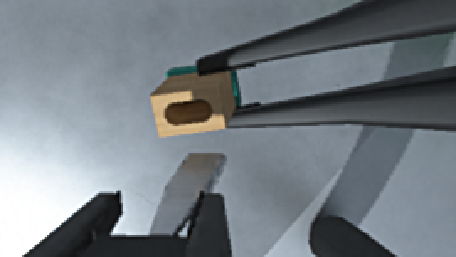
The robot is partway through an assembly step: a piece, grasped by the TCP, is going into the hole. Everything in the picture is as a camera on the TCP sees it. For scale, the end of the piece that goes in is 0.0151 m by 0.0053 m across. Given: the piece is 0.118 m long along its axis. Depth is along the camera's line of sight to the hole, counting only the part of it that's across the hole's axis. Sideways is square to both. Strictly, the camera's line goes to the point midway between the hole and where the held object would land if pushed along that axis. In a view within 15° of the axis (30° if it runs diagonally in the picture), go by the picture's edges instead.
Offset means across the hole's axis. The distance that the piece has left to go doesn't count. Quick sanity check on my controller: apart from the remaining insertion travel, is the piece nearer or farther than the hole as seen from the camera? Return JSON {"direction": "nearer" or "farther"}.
{"direction": "farther"}

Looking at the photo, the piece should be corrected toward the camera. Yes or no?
Yes

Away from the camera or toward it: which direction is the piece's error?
Away from the camera.

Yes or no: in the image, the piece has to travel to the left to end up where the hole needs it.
Yes

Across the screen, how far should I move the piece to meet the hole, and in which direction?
14.4 mm to the left

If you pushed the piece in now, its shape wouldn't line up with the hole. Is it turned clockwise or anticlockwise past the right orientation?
It's turned clockwise past it.

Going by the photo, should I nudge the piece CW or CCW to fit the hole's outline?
Nudge it 8.3° CCW.

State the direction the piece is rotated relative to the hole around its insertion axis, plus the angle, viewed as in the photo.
clockwise, 8.3°

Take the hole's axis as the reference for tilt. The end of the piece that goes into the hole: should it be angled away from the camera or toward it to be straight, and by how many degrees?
Toward the camera, 3.2°

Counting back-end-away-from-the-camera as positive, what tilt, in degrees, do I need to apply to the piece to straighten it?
3.2 degrees

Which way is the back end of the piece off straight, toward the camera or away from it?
Toward the camera, by 3.2°.

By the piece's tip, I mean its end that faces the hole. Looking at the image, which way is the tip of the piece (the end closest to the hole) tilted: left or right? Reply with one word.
right

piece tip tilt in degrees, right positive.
2.2

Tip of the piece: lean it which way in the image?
Left
